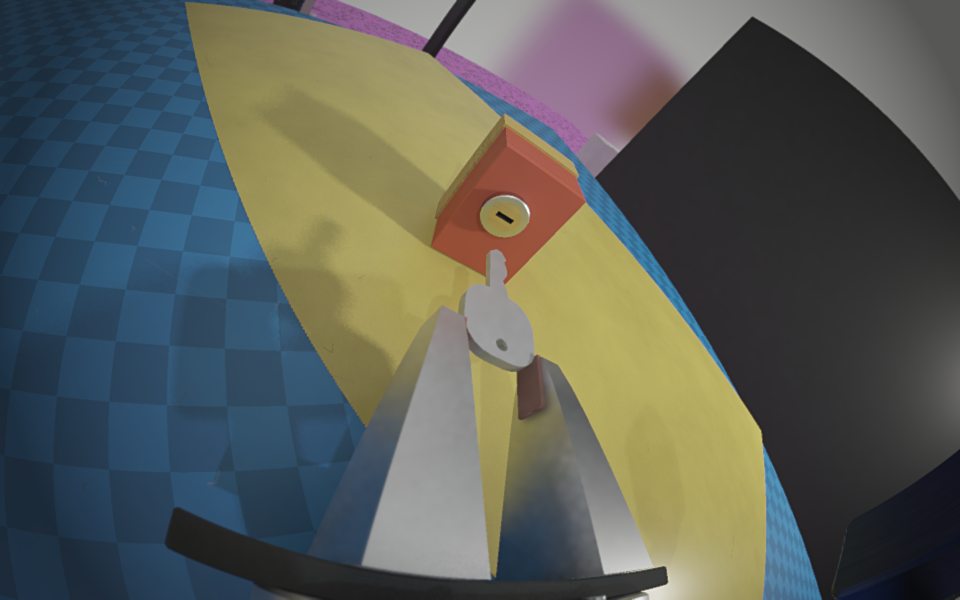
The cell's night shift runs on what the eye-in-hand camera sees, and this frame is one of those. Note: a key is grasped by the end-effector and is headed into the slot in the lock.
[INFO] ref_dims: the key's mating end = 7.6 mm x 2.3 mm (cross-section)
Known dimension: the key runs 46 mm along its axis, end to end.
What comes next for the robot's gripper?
Roll the key 3° anticlockwise, as seen from its rear end. Move the key 3.1 mm to the right. Then guide it straight in.
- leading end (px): [497, 253]
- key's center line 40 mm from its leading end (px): [497, 343]
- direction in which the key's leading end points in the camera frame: [0.00, -0.68, 0.73]
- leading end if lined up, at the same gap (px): [506, 253]
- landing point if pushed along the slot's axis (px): [497, 217]
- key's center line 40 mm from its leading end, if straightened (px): [497, 343]
